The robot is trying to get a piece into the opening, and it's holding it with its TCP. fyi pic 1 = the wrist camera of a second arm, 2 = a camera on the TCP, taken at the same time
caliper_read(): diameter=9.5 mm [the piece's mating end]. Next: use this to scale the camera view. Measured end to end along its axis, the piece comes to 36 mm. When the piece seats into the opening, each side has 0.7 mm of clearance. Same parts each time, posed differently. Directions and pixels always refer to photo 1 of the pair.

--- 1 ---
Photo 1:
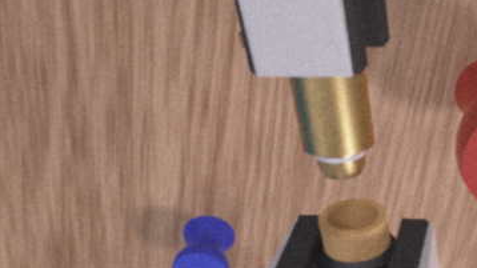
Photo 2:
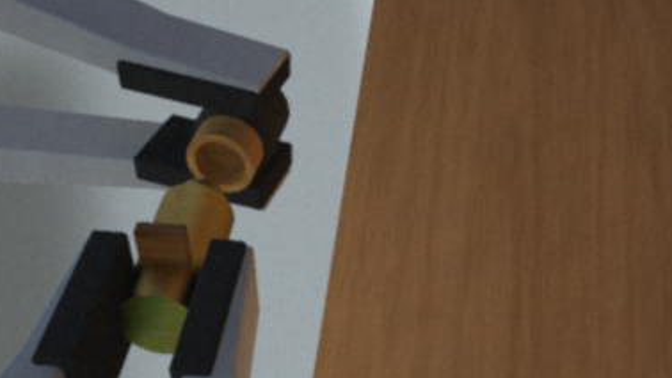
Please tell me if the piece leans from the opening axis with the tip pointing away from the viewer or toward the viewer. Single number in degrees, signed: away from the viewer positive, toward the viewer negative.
-6.9

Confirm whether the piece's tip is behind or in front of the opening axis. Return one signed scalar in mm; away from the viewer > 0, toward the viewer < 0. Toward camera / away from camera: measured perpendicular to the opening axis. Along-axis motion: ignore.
0

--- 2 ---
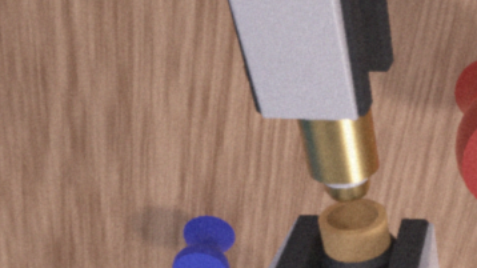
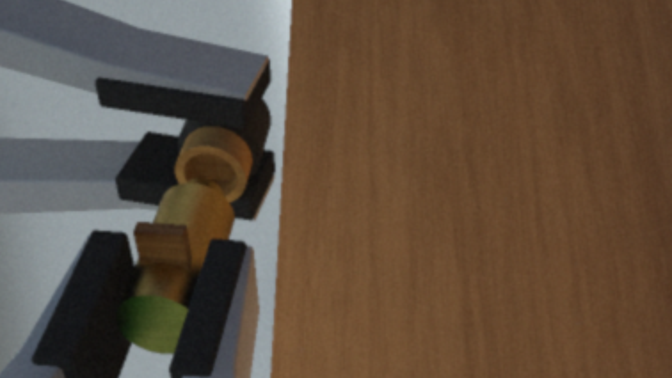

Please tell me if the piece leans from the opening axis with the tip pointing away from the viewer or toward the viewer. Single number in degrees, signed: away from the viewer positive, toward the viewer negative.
0.0

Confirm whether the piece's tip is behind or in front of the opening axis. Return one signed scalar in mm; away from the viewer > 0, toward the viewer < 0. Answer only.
0

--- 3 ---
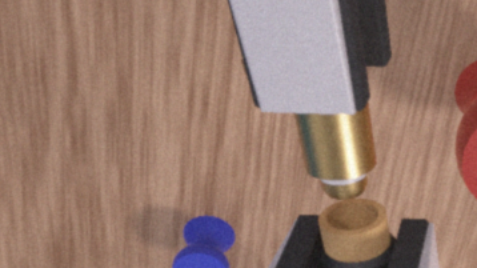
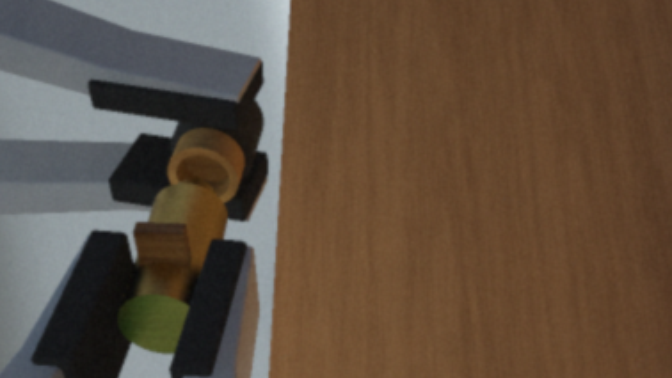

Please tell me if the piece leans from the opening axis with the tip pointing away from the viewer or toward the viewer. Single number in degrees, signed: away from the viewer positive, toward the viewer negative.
-3.3
